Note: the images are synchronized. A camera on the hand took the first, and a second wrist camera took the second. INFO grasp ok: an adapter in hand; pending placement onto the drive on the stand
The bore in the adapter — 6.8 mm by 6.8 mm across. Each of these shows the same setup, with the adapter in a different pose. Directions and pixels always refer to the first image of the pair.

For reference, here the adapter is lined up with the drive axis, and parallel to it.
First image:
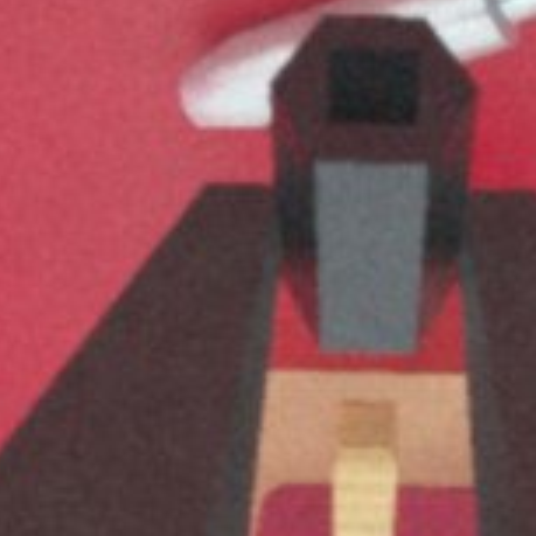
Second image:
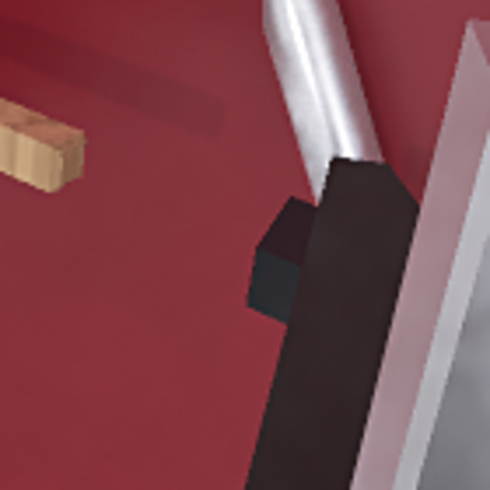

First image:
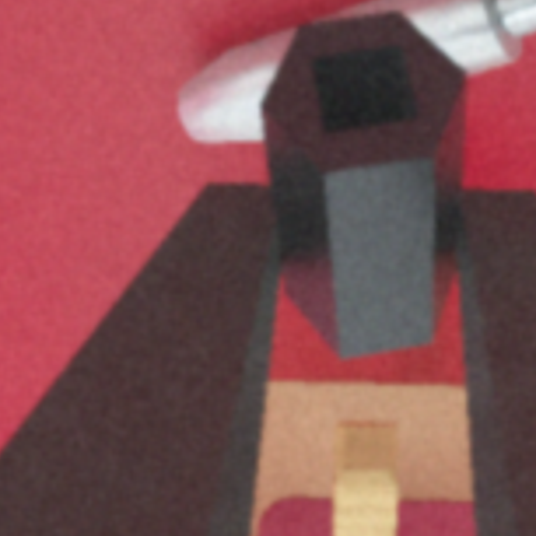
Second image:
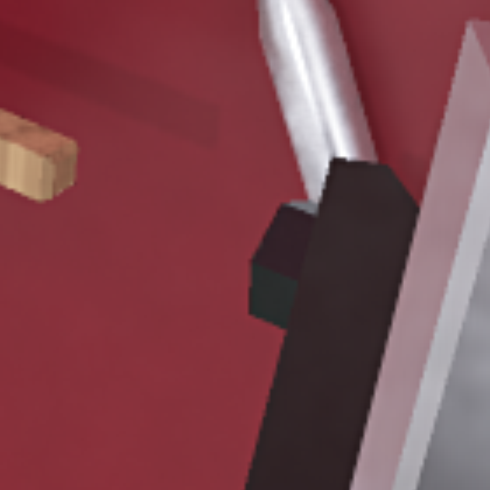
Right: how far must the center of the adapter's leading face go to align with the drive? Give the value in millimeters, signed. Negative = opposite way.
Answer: -0.2
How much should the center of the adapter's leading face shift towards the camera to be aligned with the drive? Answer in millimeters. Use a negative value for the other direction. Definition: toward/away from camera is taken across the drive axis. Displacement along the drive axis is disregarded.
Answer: 2.6

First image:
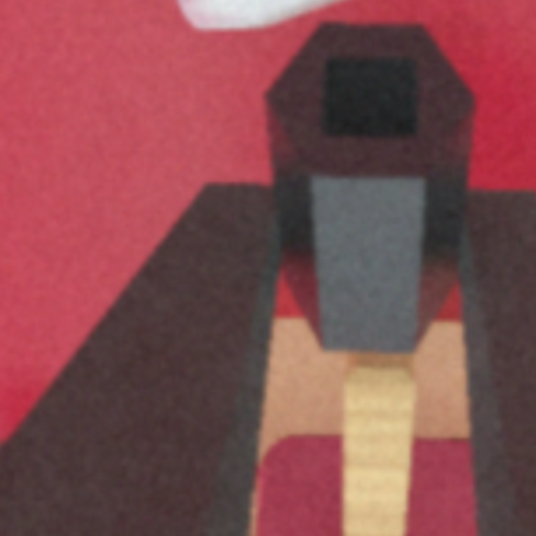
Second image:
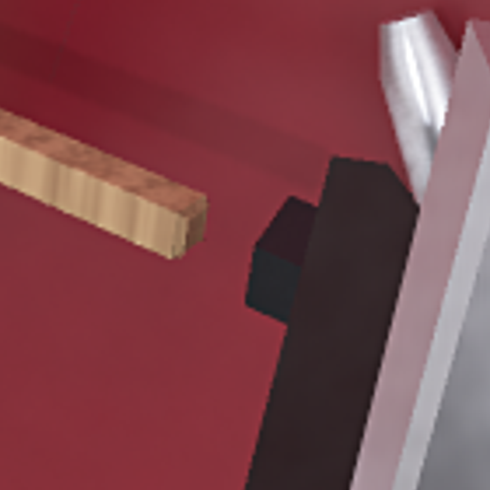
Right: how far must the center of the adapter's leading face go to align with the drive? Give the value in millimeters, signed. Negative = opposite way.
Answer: 1.1
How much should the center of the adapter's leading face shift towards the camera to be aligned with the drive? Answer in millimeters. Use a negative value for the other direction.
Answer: 0.7

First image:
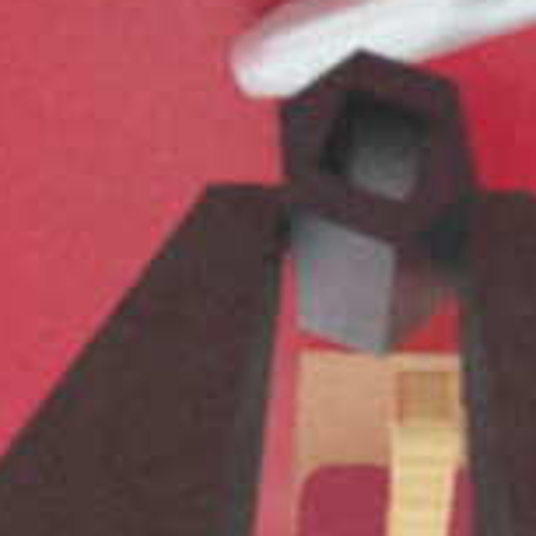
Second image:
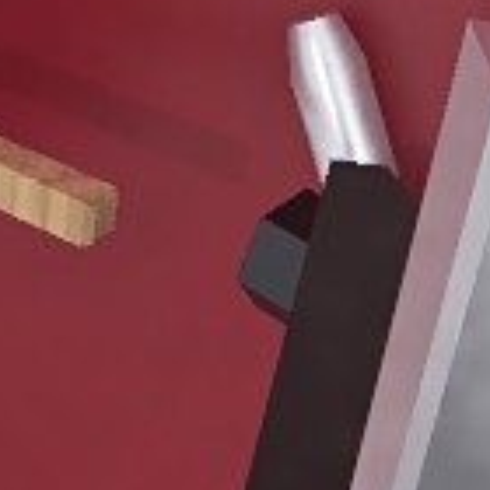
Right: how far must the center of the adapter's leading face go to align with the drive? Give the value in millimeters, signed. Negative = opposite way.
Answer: 6.2
